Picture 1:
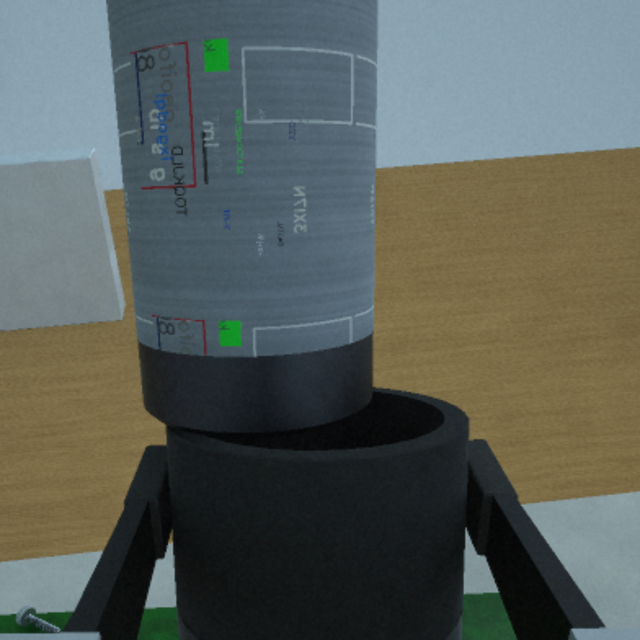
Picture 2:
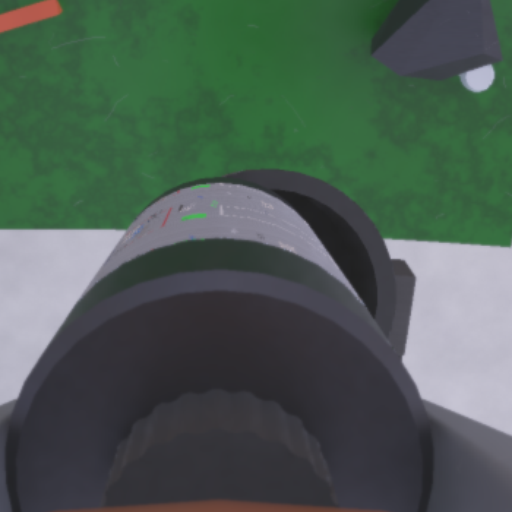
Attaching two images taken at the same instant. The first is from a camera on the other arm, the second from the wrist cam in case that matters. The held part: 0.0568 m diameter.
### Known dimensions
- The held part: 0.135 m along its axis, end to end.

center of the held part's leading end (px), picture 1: (258, 400)
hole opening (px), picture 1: (315, 413)
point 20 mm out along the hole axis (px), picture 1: (314, 332)
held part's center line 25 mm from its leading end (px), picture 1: (254, 302)
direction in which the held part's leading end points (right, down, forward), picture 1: [0.03, 0.96, 0.29]
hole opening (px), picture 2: (269, 299)
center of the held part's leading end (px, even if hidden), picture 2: (219, 279)
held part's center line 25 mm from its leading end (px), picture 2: (219, 302)
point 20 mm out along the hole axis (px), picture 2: (274, 311)
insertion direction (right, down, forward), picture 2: [-0.01, -0.28, 0.96]
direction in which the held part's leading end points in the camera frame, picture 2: [0.00, -0.36, 0.93]
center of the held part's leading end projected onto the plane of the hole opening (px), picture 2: (219, 278)
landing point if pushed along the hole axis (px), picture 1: (258, 410)

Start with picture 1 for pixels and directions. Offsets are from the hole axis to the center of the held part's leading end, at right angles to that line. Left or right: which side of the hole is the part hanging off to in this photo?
left

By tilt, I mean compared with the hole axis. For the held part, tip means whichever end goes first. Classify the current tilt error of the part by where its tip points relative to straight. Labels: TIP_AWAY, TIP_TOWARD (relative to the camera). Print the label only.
TIP_AWAY

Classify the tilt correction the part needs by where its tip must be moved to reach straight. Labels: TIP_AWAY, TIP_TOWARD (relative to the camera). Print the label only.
TIP_TOWARD

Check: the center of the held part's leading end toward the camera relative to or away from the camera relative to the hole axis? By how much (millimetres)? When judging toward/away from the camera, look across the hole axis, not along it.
5 mm away

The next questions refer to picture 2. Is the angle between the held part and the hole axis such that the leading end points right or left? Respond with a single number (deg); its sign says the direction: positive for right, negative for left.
0

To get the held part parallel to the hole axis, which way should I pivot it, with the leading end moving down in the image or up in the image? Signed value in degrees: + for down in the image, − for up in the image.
5

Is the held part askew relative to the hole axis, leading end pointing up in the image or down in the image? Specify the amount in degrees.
5° up
